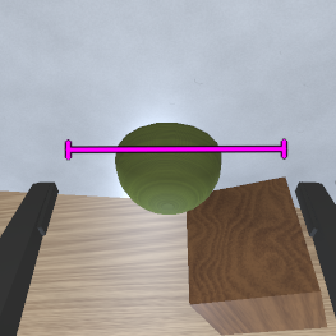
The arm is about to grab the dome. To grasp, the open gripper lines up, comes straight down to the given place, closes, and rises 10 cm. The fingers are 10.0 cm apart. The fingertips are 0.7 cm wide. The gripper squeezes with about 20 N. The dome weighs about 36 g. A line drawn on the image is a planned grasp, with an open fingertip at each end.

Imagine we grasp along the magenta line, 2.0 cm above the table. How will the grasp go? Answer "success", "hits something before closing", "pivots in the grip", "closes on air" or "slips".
closes on air
